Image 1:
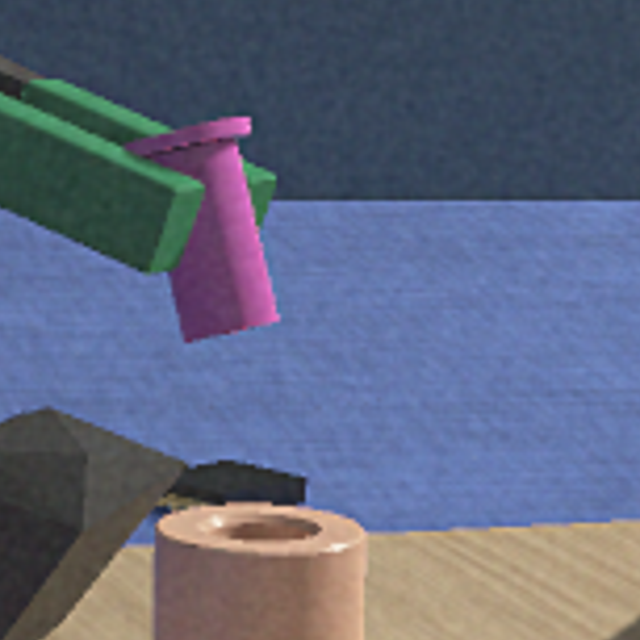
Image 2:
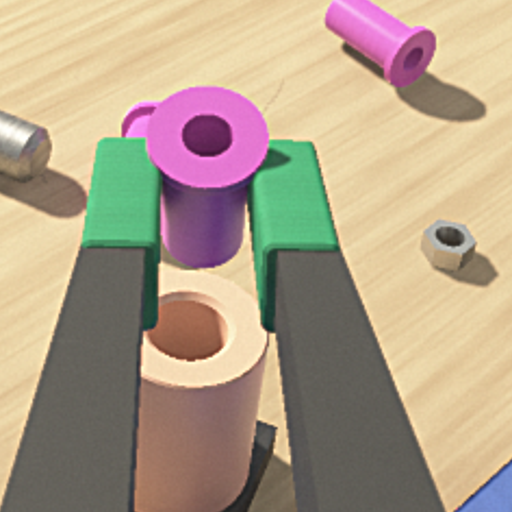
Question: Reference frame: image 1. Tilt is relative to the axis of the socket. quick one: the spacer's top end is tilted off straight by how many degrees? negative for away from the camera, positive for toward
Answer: -11°
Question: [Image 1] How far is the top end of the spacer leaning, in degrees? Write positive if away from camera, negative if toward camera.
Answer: +11°
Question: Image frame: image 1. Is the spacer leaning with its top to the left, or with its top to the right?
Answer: Top to the left
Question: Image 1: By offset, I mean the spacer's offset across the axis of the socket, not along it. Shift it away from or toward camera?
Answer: Toward
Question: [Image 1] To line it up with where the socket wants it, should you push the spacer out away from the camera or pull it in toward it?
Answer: Pull in
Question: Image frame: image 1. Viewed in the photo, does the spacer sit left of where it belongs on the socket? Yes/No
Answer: Yes
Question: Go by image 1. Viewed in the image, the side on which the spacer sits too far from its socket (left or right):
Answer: Left
